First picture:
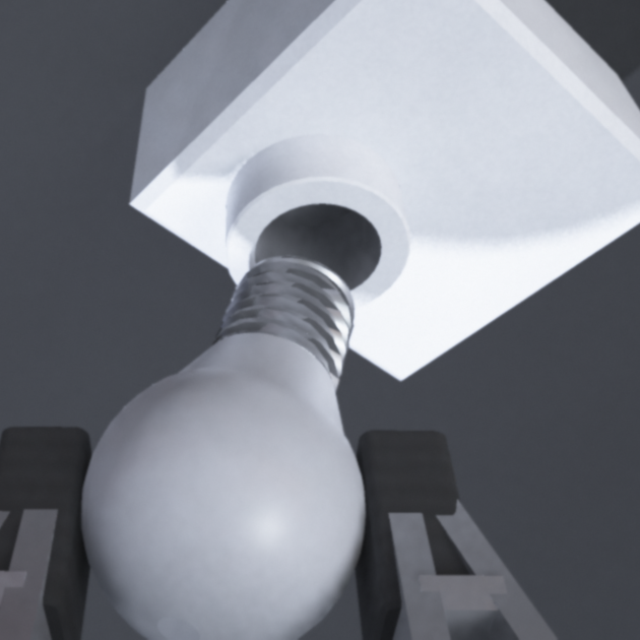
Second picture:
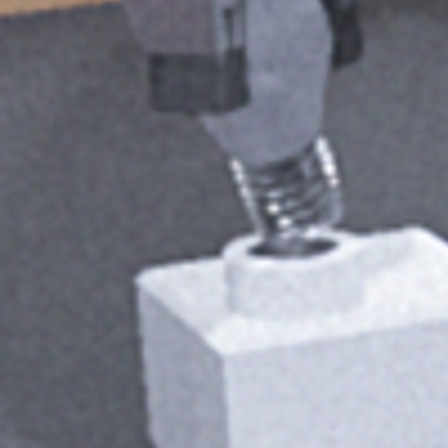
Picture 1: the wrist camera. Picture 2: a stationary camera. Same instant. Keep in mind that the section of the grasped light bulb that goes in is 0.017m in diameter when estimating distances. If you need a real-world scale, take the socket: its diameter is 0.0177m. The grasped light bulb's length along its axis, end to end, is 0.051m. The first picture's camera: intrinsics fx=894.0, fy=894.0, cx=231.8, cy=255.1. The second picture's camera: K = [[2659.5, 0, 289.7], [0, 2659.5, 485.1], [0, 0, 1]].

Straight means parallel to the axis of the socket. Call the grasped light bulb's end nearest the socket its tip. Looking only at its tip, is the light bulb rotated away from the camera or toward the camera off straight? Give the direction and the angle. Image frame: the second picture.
Away from the camera, 11°

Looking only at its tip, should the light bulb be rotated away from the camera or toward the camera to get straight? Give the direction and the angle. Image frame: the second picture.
Toward the camera, 11°

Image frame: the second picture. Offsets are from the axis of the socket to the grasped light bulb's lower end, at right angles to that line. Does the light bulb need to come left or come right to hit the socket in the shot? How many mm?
Left, 1.8 mm

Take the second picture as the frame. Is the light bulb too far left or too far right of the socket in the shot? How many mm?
Right, 1.8 mm

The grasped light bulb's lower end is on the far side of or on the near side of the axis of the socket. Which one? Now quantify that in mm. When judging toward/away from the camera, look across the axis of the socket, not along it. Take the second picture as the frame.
Near side, 4.6 mm

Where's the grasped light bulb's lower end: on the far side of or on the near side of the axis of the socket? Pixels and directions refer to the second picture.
Near side

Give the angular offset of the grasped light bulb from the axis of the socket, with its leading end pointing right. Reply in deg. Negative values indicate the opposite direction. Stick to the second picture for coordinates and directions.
12
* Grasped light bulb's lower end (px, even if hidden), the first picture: [297, 302]
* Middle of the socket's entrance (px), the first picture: [317, 253]
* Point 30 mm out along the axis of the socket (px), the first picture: [336, 425]
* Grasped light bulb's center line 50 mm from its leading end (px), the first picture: [181, 624]
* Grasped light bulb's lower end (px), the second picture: [300, 223]
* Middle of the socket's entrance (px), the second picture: [292, 248]
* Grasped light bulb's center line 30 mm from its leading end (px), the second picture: [255, 75]
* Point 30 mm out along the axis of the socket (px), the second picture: [281, 87]
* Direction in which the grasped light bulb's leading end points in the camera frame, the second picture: [0.27, 0.82, 0.51]
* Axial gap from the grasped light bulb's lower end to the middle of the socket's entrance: 5.8 mm
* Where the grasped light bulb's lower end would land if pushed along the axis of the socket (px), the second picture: [302, 254]
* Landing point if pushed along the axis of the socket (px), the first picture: [294, 274]
